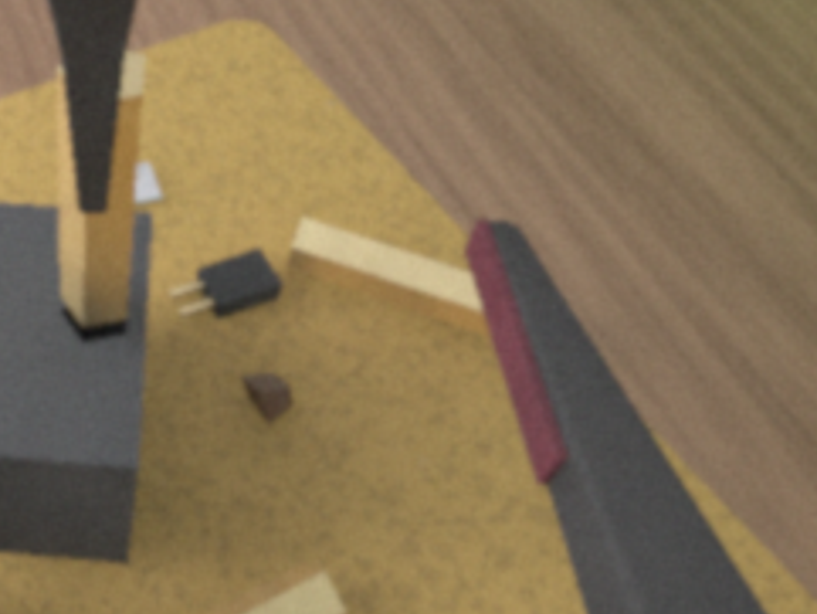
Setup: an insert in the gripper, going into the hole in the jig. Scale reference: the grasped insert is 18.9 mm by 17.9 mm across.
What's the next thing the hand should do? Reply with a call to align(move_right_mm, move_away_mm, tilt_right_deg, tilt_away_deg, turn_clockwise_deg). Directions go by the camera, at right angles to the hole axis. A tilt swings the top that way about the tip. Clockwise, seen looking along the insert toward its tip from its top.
align(0.0, 0.0, 0, 0, 0)
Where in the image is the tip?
[97, 297]
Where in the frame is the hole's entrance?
[97, 314]
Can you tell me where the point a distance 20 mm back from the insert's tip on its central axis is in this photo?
[99, 252]
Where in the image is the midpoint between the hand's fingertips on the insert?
[97, 167]
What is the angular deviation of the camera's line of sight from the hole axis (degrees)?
34
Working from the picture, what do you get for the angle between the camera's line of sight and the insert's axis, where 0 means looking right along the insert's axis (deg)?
35
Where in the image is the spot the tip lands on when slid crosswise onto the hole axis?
[97, 297]
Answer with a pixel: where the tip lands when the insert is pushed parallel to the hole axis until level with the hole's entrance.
[97, 313]
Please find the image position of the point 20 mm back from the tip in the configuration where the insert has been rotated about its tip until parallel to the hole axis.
[99, 252]
